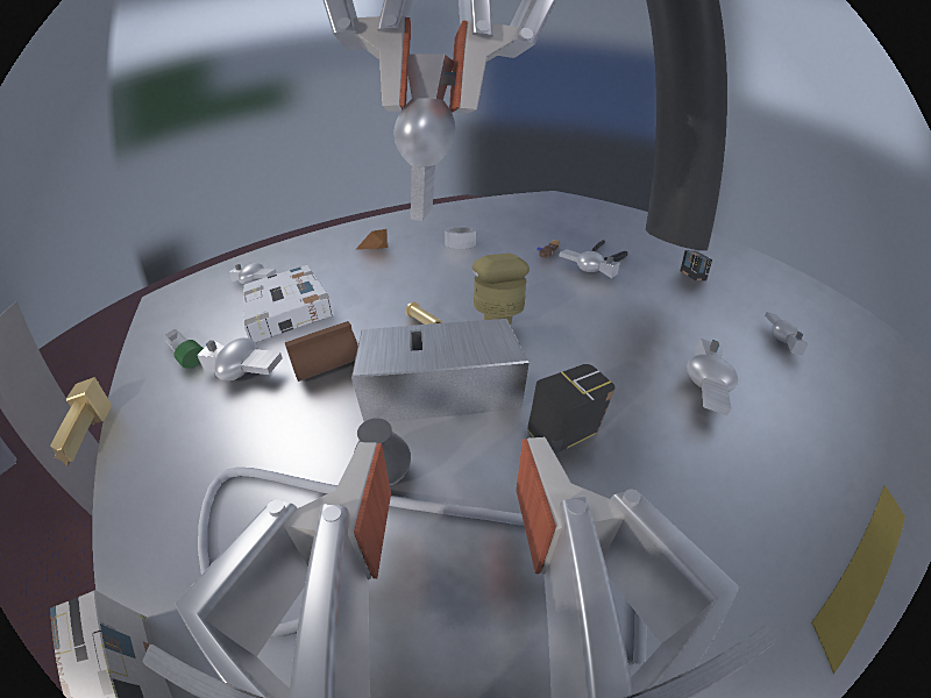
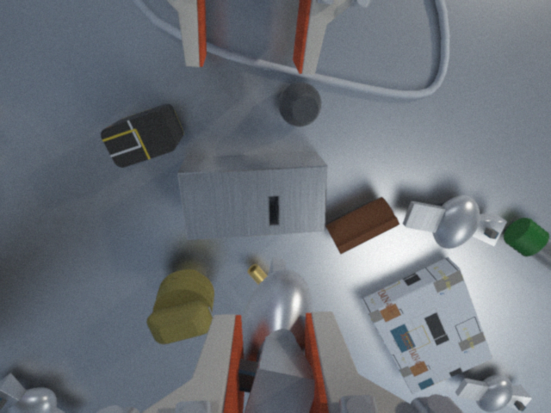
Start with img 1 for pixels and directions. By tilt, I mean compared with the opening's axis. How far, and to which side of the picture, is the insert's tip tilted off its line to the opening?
4° to the left
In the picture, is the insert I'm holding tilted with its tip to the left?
Yes
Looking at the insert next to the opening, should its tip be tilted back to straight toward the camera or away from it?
Its tip should be tilted back toward the camera.
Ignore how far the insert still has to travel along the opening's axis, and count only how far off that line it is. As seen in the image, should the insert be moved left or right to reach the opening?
Left
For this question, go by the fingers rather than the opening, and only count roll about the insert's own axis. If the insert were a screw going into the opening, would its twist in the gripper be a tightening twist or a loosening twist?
It would be a tightening twist of 16 degrees.
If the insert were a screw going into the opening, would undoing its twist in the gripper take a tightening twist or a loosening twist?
It would take a loosening twist of 16 degrees.
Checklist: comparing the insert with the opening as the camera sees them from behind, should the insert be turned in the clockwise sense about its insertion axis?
No
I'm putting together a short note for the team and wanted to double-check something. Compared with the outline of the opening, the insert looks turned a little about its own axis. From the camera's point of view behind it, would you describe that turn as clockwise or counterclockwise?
Clockwise
